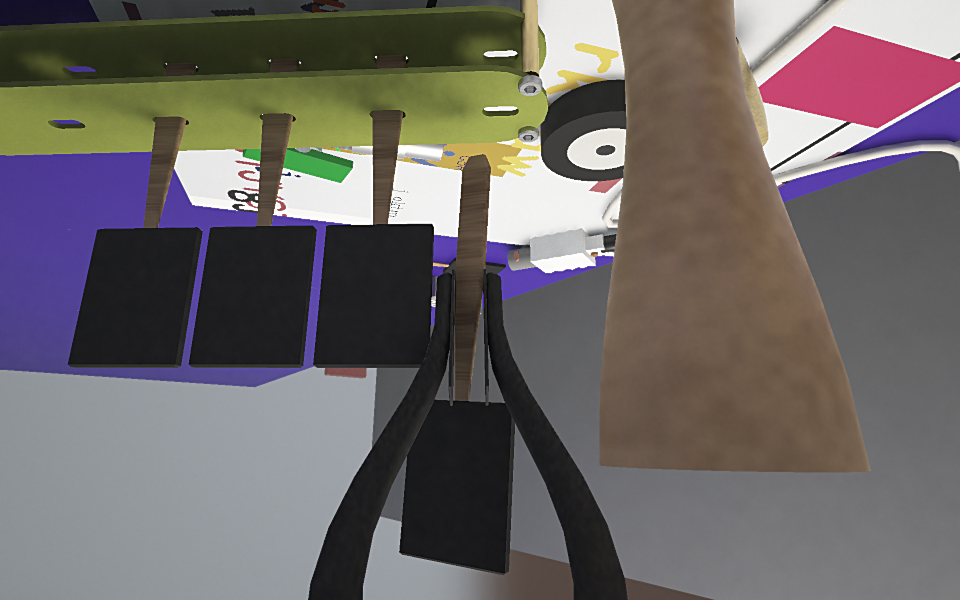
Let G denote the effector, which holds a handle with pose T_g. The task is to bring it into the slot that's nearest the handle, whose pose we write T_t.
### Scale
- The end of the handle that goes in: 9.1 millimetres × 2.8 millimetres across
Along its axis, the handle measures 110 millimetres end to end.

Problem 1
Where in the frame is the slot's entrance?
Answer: [500, 111]
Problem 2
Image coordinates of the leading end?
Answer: [477, 156]
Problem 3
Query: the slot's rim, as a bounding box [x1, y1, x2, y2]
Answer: [482, 106, 518, 116]
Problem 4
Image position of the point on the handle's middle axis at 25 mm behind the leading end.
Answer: [472, 237]
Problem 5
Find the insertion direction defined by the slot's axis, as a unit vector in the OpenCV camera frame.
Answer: [0.01, -0.96, 0.27]
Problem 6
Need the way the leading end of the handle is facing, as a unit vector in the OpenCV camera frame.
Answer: [0.06, -0.98, 0.21]
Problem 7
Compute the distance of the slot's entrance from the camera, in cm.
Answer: 16.6 cm
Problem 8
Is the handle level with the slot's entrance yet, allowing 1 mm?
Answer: no
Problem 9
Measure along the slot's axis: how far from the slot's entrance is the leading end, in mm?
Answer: 13 mm
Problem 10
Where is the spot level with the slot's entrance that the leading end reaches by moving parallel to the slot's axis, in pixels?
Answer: [477, 117]
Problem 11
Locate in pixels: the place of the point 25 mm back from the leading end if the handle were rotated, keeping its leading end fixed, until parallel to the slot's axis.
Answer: [476, 236]
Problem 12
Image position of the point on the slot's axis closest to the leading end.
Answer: [500, 150]
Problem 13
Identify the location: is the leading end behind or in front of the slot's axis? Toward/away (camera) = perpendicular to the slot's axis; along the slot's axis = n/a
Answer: behind
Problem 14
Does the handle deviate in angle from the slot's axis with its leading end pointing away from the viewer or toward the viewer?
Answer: toward
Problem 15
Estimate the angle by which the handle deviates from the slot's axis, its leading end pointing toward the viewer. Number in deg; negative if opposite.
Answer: 3.4
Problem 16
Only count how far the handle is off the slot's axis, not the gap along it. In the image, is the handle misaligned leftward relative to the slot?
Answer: Yes
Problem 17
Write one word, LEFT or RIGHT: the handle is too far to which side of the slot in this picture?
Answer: LEFT
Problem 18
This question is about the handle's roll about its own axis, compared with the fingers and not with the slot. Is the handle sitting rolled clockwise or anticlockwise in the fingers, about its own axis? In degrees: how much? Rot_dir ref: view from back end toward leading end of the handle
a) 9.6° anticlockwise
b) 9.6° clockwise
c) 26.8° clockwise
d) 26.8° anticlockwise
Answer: d
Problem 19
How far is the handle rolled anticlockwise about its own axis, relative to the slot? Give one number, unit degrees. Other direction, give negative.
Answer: 22.6
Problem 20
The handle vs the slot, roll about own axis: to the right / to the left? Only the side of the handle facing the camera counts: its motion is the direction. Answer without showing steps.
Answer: left
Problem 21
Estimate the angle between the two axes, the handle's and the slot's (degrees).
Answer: 4.3
